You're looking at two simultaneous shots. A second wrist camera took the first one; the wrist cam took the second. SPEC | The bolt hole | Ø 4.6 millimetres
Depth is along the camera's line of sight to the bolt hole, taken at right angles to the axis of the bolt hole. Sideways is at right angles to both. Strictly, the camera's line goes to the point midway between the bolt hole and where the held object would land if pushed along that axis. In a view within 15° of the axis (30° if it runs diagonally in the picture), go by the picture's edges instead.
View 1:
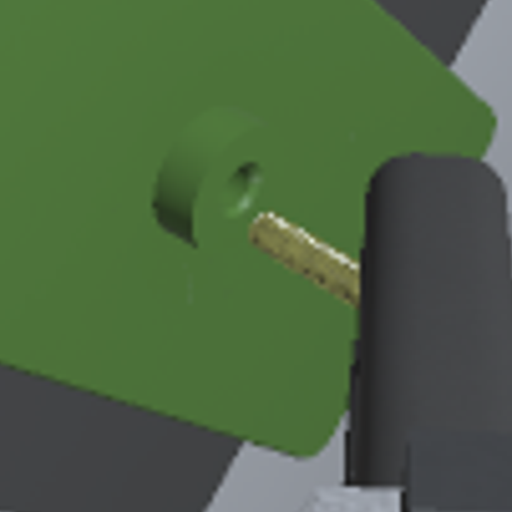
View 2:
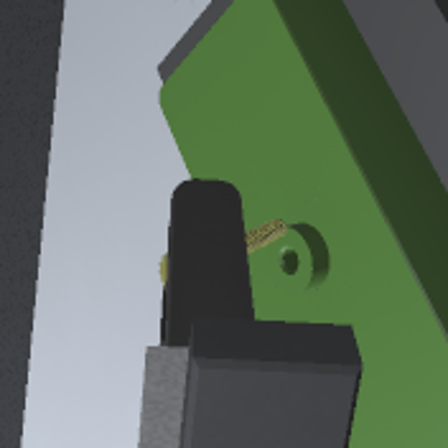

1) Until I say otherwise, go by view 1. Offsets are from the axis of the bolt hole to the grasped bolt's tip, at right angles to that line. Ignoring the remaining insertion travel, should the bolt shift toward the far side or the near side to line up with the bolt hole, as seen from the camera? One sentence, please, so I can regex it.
It should shift toward the near side.
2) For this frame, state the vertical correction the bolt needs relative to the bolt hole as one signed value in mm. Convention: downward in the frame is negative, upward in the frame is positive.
+2 mm
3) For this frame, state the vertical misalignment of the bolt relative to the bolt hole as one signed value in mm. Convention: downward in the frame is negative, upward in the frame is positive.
-2 mm
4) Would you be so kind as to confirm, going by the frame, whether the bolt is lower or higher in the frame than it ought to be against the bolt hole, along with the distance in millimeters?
Lower, 2 mm
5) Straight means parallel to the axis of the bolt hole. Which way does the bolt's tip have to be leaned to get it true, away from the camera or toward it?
Toward
